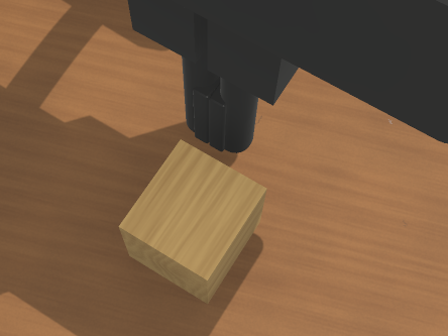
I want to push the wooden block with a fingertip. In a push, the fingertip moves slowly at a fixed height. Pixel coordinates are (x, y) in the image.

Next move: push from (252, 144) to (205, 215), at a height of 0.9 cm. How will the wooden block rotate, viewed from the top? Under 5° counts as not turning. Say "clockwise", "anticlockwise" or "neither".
neither
